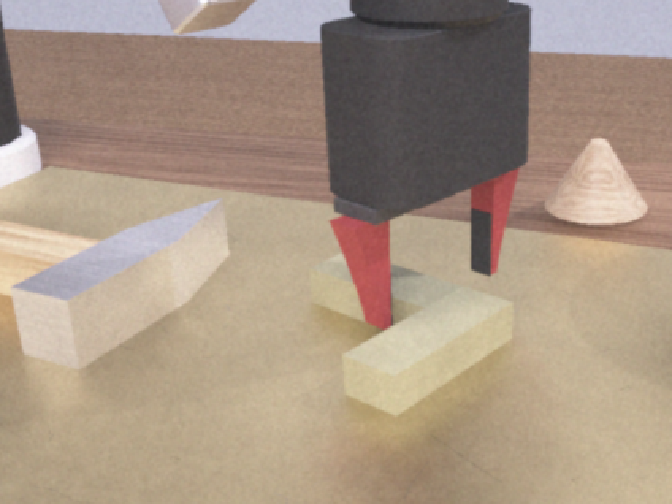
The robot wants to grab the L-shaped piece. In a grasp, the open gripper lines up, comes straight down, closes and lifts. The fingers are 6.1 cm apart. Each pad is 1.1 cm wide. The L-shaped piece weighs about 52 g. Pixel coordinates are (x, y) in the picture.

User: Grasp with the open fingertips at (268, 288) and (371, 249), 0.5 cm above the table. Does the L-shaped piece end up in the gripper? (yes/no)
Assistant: no
